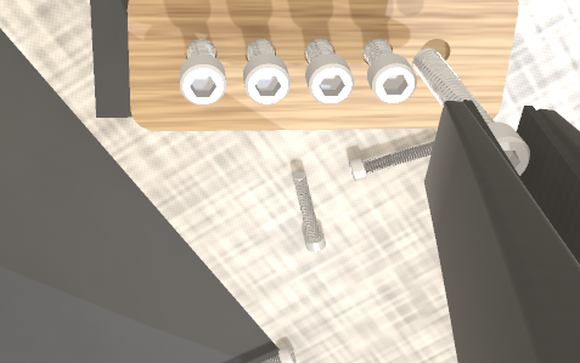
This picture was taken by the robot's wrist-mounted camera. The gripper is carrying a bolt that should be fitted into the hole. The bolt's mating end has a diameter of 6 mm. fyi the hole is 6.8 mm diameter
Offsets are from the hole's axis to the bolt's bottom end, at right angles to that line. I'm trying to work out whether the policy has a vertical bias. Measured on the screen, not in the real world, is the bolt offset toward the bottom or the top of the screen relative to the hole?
Top
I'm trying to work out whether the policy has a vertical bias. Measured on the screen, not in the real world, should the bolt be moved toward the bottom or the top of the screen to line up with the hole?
Bottom
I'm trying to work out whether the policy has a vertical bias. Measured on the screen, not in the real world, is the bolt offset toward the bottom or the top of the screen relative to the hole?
Top
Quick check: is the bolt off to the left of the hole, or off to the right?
It's off to the left.
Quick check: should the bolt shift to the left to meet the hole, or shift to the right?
It should shift to the right.
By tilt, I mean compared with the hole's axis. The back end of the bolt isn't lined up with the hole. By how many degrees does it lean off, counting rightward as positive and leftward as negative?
+3°
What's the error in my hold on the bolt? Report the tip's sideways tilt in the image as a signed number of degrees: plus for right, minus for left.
-3°
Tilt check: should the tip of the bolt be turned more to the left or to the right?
right
